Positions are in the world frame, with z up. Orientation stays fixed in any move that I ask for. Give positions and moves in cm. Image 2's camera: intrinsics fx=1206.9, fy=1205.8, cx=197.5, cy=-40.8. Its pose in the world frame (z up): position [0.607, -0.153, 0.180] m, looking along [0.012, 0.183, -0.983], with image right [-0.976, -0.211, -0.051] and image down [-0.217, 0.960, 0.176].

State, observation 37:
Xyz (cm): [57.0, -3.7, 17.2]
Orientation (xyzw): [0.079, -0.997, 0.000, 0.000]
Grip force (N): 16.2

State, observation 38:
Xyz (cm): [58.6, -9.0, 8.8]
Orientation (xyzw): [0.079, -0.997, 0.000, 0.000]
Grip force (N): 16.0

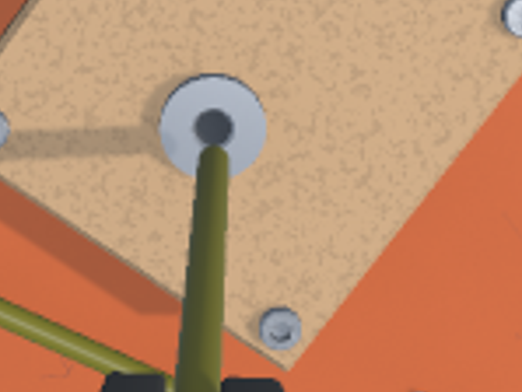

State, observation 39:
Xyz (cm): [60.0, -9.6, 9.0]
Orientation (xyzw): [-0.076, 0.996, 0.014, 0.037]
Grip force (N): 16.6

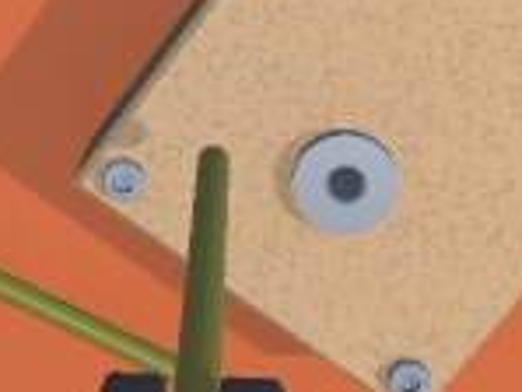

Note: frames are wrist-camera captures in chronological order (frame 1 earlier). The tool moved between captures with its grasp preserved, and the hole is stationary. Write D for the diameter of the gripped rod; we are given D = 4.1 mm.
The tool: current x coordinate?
60.0 cm
